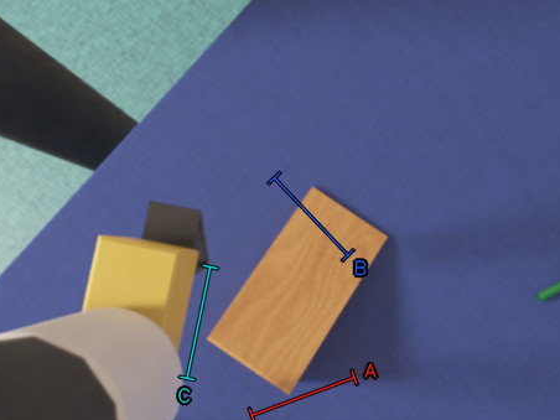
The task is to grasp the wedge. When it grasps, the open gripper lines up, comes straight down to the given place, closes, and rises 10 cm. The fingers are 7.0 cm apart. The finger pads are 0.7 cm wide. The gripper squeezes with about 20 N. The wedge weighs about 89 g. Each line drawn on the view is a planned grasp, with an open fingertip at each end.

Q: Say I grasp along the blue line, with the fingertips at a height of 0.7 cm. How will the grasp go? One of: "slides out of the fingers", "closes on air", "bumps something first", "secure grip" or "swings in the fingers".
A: bumps something first
